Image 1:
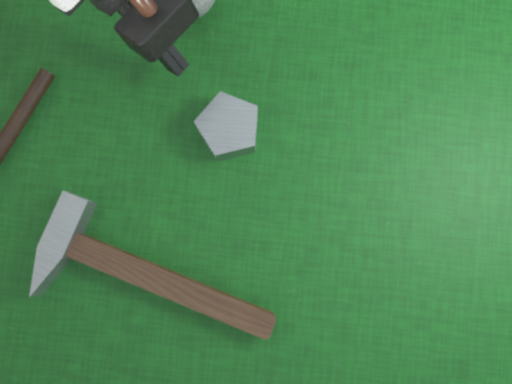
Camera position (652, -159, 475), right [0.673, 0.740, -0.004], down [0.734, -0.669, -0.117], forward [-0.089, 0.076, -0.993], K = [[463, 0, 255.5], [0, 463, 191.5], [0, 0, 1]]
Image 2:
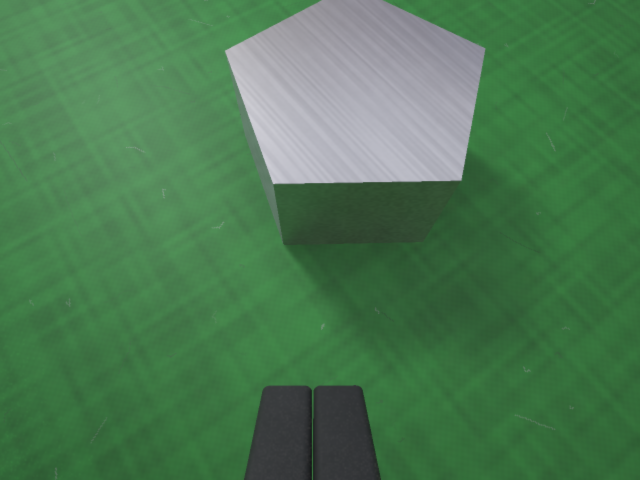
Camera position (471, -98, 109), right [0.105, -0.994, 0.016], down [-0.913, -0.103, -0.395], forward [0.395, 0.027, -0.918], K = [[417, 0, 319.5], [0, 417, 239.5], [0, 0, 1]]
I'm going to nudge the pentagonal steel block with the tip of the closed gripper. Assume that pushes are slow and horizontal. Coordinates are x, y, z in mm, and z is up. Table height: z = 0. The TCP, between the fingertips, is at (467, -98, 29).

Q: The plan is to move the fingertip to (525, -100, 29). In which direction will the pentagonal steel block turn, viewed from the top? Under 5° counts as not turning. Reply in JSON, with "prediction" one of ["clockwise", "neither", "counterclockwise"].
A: {"prediction": "neither"}
